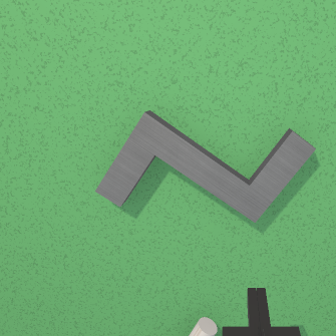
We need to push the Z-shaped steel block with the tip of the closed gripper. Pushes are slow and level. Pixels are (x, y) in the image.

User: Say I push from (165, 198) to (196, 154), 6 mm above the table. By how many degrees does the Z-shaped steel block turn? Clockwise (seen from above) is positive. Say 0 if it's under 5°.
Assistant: 11

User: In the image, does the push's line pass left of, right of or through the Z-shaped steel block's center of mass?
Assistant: Left of it
